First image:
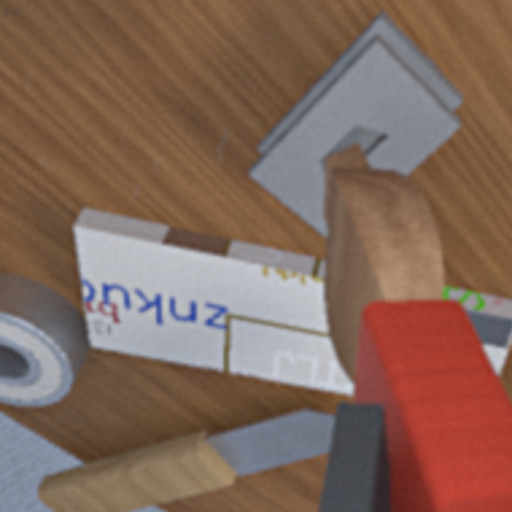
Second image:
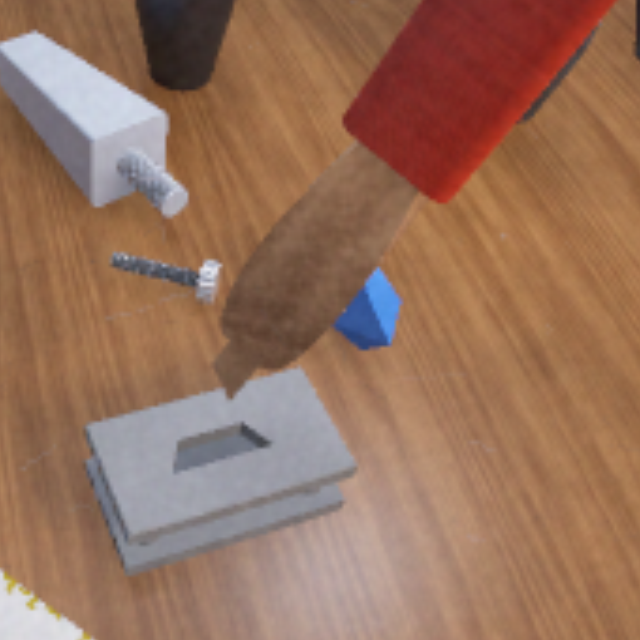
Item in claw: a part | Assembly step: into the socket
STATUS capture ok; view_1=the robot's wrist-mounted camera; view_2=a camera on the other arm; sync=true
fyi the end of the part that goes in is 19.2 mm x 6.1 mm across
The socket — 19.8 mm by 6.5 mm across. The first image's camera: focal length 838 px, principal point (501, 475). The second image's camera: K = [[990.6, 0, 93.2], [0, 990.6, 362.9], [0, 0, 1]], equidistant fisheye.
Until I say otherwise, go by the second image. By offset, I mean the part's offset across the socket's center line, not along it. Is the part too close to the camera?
No.
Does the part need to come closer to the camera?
Yes.
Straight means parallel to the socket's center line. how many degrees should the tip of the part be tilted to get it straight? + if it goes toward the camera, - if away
+3.0°
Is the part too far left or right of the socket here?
right
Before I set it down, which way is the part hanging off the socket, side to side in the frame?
Right
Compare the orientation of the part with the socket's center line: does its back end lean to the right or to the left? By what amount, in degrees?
right, 18.7°
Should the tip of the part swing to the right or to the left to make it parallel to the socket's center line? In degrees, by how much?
right, 18.7°
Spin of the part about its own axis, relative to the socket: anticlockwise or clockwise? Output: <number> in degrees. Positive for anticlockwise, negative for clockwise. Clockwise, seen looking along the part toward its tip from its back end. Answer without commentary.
+35.2
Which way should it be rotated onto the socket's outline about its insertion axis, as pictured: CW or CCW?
CW
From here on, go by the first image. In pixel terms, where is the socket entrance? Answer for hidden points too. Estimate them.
(348, 153)
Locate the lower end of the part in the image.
(339, 185)
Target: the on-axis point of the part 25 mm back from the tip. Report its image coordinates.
(366, 251)
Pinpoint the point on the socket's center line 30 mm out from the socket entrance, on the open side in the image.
(330, 230)
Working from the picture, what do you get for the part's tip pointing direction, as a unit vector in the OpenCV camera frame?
[-0.32, -0.71, 0.63]
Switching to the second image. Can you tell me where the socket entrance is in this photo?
(216, 445)
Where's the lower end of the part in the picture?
(243, 356)
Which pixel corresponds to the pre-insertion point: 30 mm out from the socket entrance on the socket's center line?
(234, 335)
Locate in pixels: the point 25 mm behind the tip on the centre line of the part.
(312, 269)
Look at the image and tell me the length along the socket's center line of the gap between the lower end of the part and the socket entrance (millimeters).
21 mm
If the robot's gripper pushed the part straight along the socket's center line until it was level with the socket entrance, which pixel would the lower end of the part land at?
(230, 429)
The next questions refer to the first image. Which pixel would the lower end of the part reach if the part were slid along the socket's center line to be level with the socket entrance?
(351, 134)
